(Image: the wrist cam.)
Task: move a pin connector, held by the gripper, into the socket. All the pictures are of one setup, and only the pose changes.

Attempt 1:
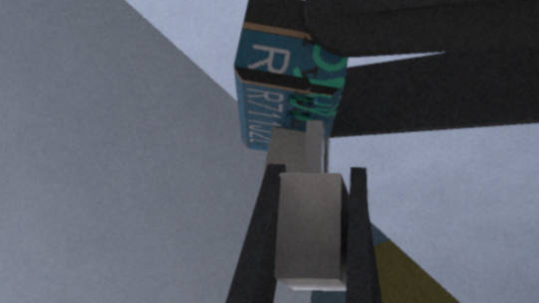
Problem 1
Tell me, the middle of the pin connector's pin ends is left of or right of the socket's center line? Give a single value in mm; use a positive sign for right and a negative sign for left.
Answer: +5
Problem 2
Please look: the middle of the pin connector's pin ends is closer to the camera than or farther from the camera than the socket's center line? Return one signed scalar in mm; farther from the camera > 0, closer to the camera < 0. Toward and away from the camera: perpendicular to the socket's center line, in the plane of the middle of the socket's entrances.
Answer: +2
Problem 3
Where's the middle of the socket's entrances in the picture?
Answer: (301, 108)
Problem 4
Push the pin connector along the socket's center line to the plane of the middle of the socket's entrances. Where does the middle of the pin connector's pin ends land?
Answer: (321, 115)

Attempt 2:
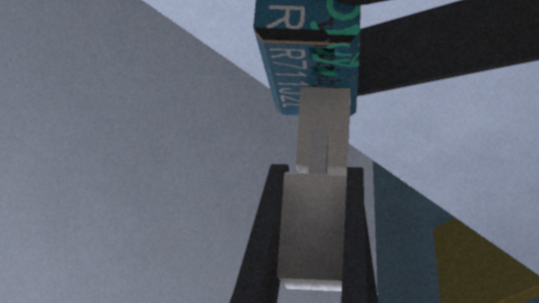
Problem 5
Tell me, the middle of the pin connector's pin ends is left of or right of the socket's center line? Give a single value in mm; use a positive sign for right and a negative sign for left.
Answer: 0
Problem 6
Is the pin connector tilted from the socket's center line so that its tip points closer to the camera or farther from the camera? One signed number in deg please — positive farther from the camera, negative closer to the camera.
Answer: 0
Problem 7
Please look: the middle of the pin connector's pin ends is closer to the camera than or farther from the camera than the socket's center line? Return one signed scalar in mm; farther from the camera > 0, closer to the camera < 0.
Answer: 0
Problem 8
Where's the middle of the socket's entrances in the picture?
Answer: (323, 62)
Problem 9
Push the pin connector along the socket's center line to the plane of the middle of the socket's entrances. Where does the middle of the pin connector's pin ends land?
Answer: (323, 62)

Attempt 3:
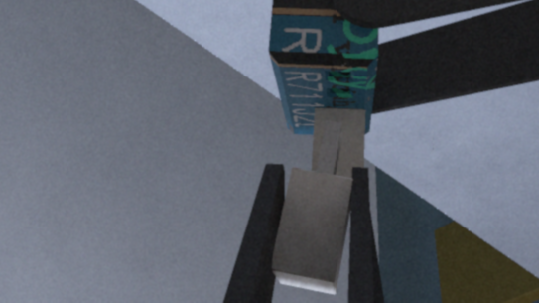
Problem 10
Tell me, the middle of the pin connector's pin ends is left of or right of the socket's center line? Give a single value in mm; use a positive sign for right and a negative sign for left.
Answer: -1
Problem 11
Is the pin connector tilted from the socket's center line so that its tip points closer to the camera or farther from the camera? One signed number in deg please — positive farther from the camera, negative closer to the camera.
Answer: +1
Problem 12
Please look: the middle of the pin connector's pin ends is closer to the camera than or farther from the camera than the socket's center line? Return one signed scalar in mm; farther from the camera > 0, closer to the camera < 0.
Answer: +2
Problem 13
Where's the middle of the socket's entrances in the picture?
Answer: (339, 84)
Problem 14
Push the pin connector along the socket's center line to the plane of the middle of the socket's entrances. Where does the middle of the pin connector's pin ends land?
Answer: (336, 87)

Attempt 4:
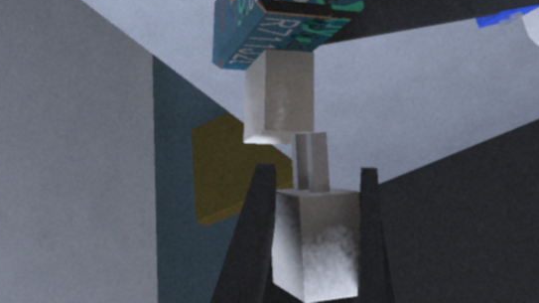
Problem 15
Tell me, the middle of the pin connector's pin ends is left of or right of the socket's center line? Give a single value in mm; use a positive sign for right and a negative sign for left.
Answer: 0
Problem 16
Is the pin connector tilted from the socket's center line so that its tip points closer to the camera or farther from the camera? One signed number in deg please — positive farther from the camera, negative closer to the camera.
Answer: -8
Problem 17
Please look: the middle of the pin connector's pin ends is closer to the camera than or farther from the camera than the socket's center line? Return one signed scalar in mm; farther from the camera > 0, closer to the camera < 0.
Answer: -2
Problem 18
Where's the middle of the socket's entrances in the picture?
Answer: (309, 31)
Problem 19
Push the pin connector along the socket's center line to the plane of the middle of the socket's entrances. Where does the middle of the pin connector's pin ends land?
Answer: (308, 29)

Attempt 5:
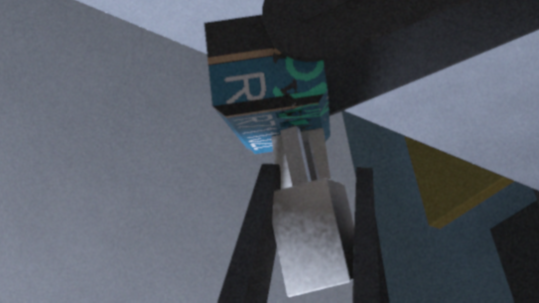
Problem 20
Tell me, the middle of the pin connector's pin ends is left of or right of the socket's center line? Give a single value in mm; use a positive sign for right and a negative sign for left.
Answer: 0
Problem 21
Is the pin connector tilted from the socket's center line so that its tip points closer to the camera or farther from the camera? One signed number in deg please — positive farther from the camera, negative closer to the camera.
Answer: 0
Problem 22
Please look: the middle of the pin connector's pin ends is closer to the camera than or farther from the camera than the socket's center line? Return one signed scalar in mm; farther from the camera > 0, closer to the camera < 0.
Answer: +4
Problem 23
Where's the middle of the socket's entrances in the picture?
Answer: (292, 118)
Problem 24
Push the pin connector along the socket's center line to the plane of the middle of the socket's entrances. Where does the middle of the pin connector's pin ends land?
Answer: (294, 121)

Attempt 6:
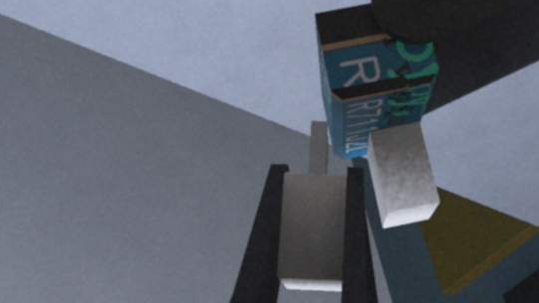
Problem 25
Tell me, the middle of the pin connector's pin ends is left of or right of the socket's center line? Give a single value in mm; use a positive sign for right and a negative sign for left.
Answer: -19
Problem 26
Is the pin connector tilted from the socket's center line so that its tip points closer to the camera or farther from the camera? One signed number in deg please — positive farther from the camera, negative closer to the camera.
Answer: +2
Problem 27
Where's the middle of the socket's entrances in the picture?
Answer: (399, 105)
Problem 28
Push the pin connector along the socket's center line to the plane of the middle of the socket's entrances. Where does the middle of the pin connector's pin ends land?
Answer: (318, 122)

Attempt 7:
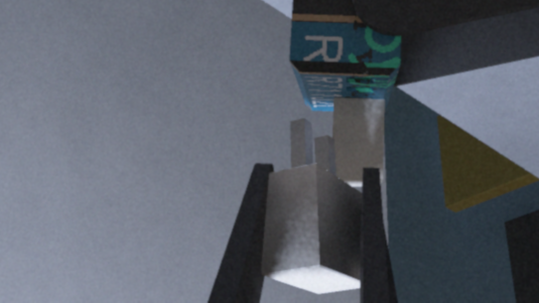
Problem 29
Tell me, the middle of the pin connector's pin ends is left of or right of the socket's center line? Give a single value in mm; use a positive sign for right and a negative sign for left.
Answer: -11
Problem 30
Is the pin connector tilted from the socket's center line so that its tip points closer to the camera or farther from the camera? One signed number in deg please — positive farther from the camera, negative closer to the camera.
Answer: +15
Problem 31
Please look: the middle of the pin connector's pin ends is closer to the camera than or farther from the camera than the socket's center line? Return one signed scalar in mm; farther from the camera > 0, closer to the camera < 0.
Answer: +2
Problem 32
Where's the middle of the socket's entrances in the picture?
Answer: (360, 84)
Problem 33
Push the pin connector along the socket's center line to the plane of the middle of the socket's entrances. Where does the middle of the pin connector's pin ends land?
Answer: (315, 84)

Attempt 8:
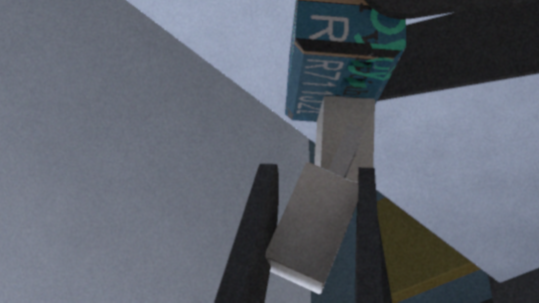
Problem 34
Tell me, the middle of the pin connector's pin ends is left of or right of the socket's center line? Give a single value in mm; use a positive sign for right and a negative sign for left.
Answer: -1
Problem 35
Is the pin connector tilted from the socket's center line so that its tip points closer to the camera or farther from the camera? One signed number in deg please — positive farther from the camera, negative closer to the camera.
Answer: +3
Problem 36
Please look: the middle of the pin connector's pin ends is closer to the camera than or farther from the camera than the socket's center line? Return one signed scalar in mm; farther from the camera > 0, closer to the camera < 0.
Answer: +4
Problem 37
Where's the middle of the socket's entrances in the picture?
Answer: (358, 74)
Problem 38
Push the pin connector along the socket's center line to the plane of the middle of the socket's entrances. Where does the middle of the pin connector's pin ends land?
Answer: (356, 80)
